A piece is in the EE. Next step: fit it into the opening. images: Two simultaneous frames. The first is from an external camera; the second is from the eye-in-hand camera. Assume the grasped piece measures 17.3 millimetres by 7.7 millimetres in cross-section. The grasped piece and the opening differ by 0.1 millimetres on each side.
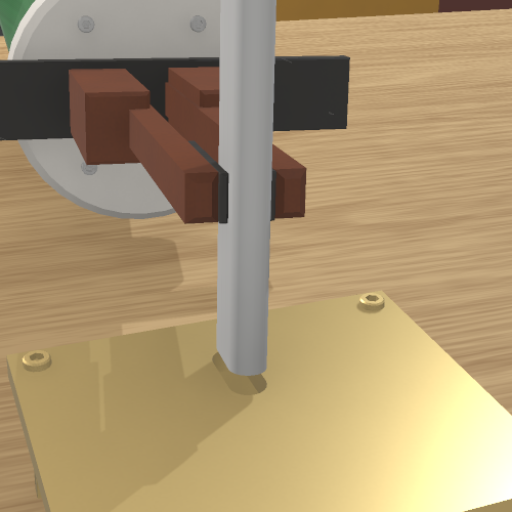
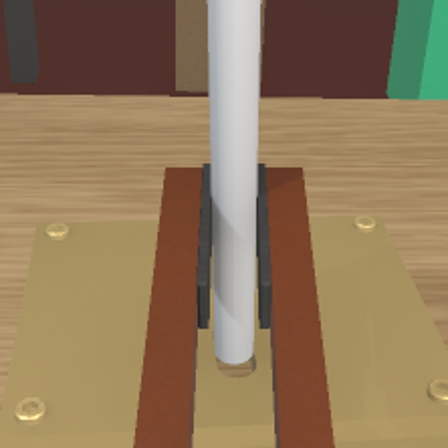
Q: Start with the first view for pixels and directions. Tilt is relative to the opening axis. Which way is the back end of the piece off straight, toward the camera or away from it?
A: Away from the camera, by 8°.
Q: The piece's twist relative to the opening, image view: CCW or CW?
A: CW
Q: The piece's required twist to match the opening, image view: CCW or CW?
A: CCW
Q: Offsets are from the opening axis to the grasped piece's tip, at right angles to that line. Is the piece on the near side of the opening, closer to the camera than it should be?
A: Yes
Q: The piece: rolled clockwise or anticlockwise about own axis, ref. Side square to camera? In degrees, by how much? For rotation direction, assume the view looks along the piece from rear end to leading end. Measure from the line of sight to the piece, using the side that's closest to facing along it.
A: Anticlockwise, 15°
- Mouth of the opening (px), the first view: (239, 371)
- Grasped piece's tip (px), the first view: (241, 357)
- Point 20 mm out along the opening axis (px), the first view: (240, 285)
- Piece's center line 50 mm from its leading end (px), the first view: (245, 113)
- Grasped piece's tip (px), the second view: (234, 331)
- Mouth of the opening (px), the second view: (234, 348)
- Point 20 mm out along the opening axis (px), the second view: (237, 267)
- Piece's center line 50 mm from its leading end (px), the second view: (234, 119)
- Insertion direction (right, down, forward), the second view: [-0.04, 0.87, 0.50]
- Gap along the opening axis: 4 mm
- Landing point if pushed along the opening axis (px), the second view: (233, 346)
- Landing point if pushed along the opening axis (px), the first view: (240, 373)
